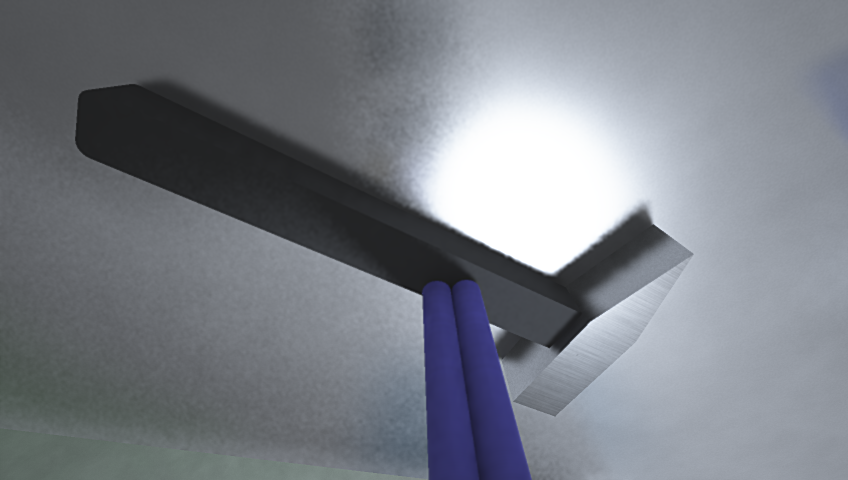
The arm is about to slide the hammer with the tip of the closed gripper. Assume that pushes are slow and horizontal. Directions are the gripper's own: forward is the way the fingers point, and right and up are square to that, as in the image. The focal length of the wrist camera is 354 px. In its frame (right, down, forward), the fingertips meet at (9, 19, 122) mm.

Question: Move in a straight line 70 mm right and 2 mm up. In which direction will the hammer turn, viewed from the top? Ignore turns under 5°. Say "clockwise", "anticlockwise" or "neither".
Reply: clockwise

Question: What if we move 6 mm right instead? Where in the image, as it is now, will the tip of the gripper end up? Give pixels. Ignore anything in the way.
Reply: (469, 294)
